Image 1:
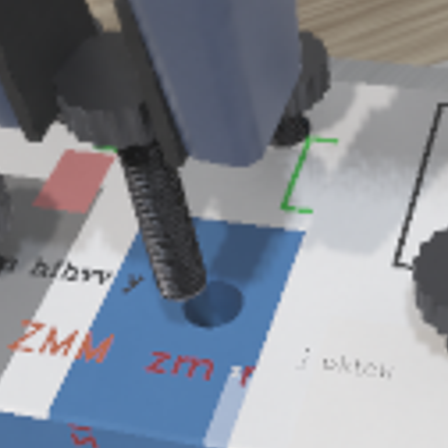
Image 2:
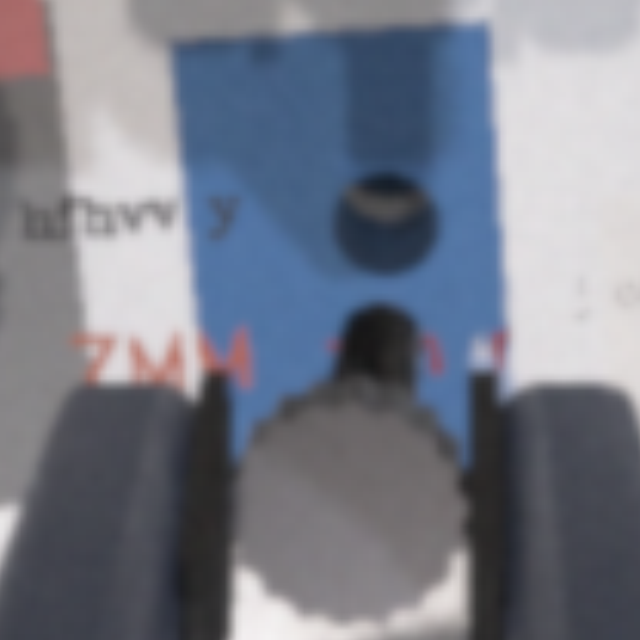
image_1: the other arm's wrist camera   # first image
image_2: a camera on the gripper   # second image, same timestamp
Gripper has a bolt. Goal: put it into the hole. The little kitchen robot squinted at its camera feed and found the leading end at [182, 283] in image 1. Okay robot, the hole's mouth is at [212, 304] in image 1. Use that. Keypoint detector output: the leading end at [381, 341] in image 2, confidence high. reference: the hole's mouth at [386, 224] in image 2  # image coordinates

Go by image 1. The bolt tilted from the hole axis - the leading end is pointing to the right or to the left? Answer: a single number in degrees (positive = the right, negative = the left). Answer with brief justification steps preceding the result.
Leading end at [182, 283]
20 mm back along its center line: [138, 126]
If it were straight, that would be at [148, 128]
The difference has a component of 9.8 px to the left
At about 11.5 px/mm, that's 9.8 / 11.5 = 0.9 mm
Its back end leans asin(0.9 / 20) = 3° that way, so its leading end points to the right
So: 3
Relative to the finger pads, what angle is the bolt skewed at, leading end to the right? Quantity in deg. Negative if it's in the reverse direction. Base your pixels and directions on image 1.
3
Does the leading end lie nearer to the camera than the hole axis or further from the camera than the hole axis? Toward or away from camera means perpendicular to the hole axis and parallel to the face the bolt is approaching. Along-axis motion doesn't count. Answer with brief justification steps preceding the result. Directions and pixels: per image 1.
Image 1: leading end at [182, 283], hole at [212, 304]
Image 2: leading end at [381, 341], hole at [386, 224]
Let g be the gap along the axis, d the offset away from image 1's camera, and s the offset to the right in image 1
s ≈ -2.5 mm
In image 1 it looks 2.5 mm out along the axis: 0.68 g + 0.74 d + 0.01 s = 2.5
In image 2 it looks 6.6 mm out along the axis: 0.29 g - 0.79 d - 0.53 s = 6.6
Solving: g = 7.8 mm, d = -3.8 mm
So: Nearer
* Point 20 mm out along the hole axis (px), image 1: [183, 160]
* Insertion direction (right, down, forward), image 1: [0.10, 0.78, 0.61]
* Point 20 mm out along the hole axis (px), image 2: [381, 336]
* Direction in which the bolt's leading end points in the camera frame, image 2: [0.04, -0.37, 0.93]
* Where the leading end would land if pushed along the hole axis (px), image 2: [383, 297]
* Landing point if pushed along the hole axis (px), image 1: [194, 336]
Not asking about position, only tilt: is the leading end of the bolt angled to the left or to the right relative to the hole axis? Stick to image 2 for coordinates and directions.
Right
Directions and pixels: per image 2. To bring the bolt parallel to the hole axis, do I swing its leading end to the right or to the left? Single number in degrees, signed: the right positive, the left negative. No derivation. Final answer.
-3
